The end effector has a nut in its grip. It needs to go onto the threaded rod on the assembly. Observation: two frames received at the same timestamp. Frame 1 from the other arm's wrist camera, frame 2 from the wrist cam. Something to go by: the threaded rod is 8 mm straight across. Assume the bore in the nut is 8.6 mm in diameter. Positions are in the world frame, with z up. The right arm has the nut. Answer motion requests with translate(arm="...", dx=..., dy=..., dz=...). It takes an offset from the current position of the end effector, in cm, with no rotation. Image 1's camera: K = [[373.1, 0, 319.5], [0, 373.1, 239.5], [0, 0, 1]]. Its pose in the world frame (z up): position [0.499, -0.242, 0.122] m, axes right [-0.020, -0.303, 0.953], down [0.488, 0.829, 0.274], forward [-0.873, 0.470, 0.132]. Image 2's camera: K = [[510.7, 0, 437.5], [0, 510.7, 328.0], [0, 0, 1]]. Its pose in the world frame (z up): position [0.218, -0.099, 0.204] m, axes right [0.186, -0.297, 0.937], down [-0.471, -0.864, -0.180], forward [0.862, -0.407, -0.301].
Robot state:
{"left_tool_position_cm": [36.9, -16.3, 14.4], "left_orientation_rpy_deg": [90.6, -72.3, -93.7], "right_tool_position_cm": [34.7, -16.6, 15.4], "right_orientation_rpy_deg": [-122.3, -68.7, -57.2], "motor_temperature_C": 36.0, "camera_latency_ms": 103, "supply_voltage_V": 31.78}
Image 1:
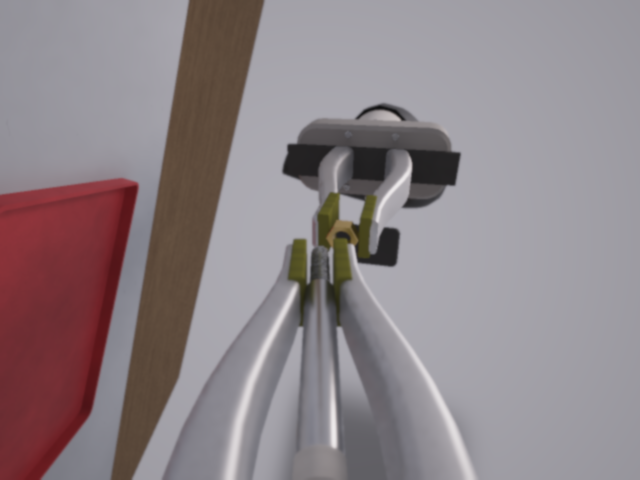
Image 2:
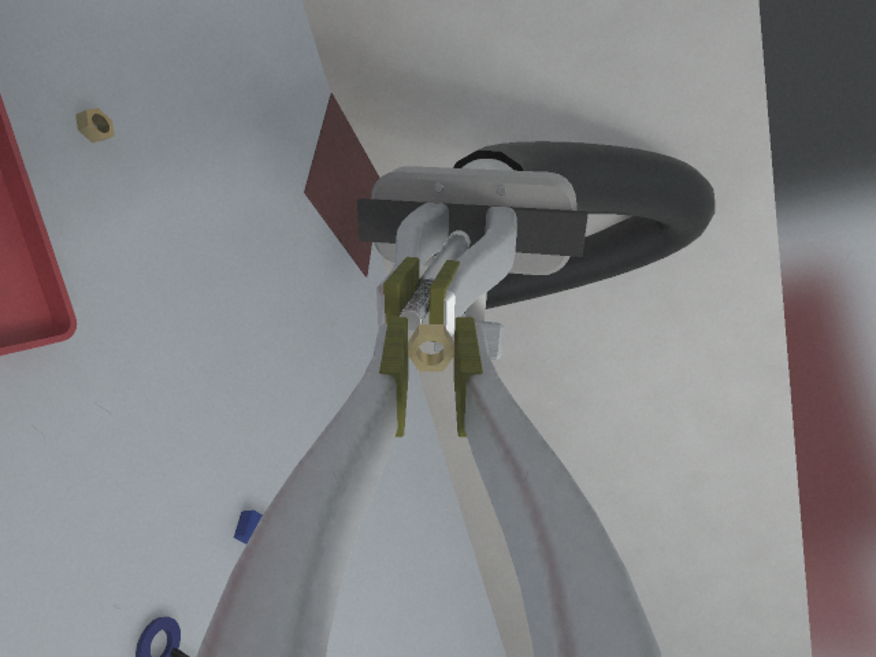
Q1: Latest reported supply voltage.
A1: 31.78 V
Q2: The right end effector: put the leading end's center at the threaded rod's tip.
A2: translate(arm="right", dx=1.1, dy=0.4, dz=-0.9)
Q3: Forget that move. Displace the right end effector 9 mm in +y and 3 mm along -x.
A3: translate(arm="right", dx=-0.3, dy=0.9, dz=0.0)
